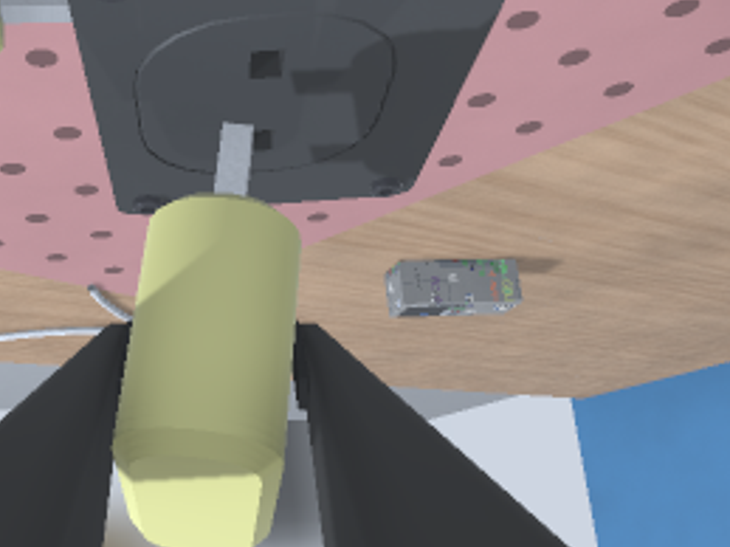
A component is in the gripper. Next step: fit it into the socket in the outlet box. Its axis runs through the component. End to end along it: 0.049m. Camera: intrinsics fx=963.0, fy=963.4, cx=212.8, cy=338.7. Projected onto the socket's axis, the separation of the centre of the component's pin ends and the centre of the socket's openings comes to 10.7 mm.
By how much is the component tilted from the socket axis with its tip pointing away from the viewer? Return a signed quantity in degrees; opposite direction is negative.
12
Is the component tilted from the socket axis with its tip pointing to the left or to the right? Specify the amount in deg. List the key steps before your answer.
Tip at [235, 184]
30 mm back along its center line: [213, 373]
If it were straight, that would be at [255, 388]
The difference has a component of 38.5 px to the left
At about 7.51 px/mm, that's 38.5 / 7.51 = 5.1 mm
Its tail end leans asin(5.1 / 30) = 10° that way, so its tip points to the right
Final answer: right, 10 degrees
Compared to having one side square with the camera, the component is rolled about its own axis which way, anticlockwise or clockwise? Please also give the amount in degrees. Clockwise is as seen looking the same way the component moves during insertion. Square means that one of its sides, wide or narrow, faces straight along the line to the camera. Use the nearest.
anticlockwise, 3 degrees
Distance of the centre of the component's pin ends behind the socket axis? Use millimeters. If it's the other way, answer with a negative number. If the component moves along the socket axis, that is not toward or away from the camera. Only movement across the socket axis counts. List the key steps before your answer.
Tip at [235, 184], socket at [262, 105]
Gap along the axis ≈ 10.7 mm
Pushed straight in, it lands at [229, 117]
Its miss has a component of 8.4 px away from the viewer
Scale that way ≈ 3.33 px/mm
Offset = 8.4 / 3.33 = 2.5 mm
Final answer: 2.5
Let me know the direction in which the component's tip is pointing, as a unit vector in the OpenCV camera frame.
[0.11, -0.89, 0.44]
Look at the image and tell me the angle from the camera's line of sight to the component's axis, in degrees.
55 degrees
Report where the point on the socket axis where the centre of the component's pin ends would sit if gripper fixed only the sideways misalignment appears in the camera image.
[269, 173]
